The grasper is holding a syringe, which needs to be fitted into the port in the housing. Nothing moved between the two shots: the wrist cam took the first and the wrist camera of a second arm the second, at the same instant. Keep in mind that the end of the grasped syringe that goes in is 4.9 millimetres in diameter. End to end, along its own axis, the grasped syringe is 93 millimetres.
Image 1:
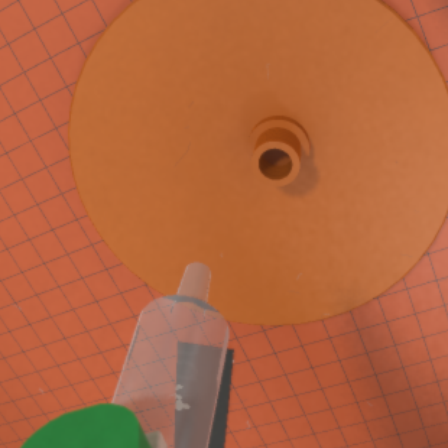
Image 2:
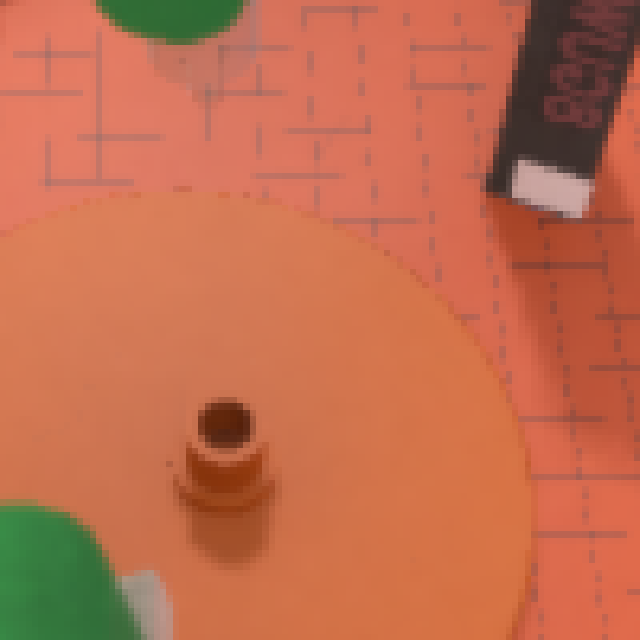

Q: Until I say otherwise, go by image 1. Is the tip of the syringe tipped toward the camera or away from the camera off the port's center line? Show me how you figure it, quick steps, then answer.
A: If it were straight, the syringe would be seen about 32° from end-on
It's seen about 41° from end-on
Its tail end leans 41 - 32 = 9° away from the camera, so its tip points toward the camera
Answer: Toward

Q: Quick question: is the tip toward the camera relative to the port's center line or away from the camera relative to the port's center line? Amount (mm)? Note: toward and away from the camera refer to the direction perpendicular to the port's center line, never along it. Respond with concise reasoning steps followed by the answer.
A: Image 1: tip at (198, 272), port at (275, 164)
Image 2: tip at (207, 91), port at (225, 425)
Let g be the gap along the axis, d the offset away from image 1's camera, and s the offset to the right in image 1
s ≈ -8.5 mm
In image 1 it looks 18.0 mm out along the axis: 0.38 g + 0.92 d + 0.06 s = 18.0
In image 2 it looks 37.6 mm out along the axis: 0.44 g - 0.75 d - 0.5 s = 37.6
Solving: g = 64.6 mm, d = -6.6 mm
Answer: Toward, 6.6 mm
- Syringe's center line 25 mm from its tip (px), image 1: (165, 400)
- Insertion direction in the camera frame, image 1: [0.20, -0.56, 0.80]
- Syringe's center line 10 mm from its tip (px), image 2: (203, 48)
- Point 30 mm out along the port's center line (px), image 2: (229, 320)
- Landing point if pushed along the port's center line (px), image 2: (203, 360)
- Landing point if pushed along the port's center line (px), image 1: (246, 130)
